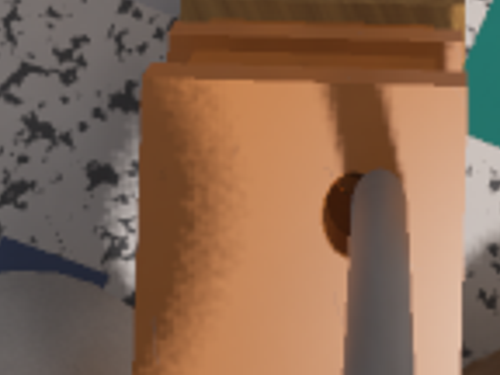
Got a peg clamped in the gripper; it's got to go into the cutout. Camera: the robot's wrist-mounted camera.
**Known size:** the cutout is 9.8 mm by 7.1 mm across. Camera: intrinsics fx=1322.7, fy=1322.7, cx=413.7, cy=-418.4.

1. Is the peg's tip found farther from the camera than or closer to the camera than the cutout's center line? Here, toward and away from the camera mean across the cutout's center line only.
Closer
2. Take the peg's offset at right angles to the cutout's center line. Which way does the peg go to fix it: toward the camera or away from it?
Away from the camera, 1.1 mm.
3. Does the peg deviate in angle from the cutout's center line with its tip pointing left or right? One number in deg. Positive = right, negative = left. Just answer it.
-2
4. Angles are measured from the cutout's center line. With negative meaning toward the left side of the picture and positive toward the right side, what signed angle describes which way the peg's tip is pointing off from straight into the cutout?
-2°
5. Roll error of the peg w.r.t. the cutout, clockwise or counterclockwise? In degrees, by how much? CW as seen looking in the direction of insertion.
1° counterclockwise
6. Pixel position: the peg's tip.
(379, 208)
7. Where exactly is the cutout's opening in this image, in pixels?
(353, 215)
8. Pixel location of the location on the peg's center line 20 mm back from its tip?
(379, 296)
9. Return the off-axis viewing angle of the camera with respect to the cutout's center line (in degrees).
24
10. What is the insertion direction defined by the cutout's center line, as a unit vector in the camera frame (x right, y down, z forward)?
[0.00, 0.02, 1.00]
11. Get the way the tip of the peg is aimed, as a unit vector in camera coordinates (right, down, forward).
[-0.02, 0.03, 1.00]
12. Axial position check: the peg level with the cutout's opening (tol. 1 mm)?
Yes
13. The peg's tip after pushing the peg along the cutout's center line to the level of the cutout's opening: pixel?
(379, 208)
